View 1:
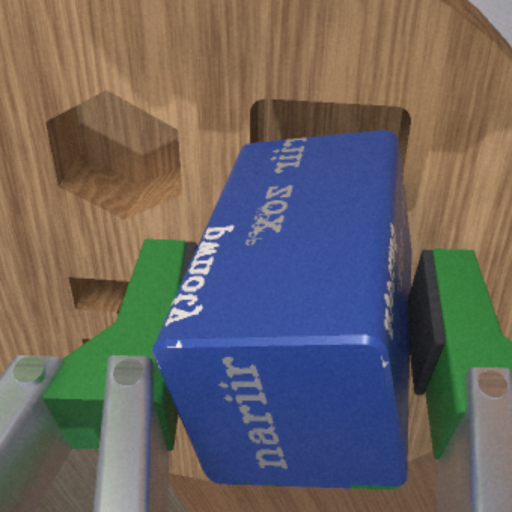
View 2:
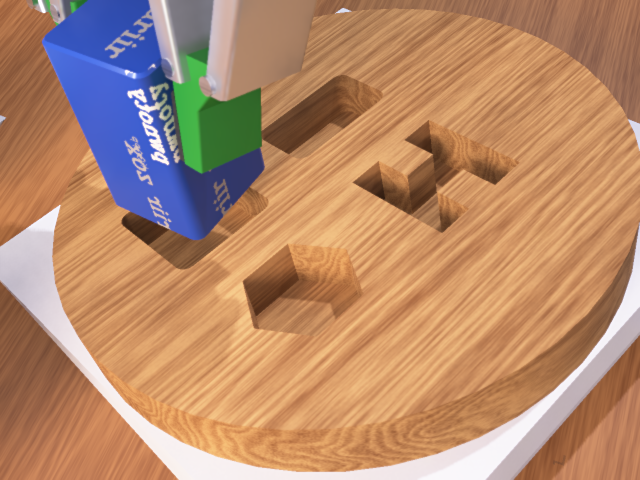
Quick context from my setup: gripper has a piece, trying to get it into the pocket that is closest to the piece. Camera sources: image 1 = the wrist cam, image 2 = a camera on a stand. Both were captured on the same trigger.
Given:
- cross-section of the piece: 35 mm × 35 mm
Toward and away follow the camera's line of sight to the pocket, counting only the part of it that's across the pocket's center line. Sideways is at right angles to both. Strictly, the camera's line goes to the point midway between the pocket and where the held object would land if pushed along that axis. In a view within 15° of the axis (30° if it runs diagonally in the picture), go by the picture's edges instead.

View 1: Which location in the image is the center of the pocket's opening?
(325, 172)

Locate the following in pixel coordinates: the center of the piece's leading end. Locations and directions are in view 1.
(328, 203)

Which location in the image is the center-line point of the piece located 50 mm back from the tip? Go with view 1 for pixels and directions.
(294, 369)

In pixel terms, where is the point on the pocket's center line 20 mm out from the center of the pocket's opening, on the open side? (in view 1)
(323, 222)

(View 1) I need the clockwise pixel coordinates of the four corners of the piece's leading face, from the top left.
(241, 145), (394, 130), (408, 256), (272, 264)

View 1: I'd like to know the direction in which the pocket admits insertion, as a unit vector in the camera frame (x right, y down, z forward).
[0.07, -0.59, 0.81]

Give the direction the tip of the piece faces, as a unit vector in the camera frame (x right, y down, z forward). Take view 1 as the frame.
[0.16, -0.58, 0.80]

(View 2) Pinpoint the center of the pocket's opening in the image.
(194, 211)

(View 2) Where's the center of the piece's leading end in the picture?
(190, 185)

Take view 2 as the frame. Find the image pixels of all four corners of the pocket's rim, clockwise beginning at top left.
(116, 220), (203, 157), (273, 202), (183, 273)

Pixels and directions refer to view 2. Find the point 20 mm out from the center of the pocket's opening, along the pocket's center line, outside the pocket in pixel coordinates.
(174, 164)

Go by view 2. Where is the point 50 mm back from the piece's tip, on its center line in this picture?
(145, 53)

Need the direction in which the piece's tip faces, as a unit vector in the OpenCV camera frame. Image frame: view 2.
[0.11, 0.63, 0.77]

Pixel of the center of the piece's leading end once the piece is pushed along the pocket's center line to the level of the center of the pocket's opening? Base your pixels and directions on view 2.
(199, 205)

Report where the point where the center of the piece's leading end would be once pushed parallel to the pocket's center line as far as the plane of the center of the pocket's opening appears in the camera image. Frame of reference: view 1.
(328, 182)

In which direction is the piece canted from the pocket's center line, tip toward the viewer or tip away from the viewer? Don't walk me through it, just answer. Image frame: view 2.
Away

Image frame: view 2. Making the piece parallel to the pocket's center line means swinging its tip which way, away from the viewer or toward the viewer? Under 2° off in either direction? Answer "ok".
Toward

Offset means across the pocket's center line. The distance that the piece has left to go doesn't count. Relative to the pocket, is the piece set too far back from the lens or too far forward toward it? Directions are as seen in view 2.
Too far back from the lens, 1.9 mm.

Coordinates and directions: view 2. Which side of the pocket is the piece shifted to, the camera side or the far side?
The far side, 1.9 mm.

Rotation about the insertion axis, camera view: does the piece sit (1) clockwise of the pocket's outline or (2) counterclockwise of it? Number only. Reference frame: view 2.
2

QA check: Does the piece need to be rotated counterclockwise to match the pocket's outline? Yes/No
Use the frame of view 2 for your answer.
No

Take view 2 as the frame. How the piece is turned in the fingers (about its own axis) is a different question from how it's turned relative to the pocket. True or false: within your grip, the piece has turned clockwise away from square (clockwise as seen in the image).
False

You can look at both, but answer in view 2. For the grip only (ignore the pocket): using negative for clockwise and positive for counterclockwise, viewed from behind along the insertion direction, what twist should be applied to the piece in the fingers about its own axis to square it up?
-13°
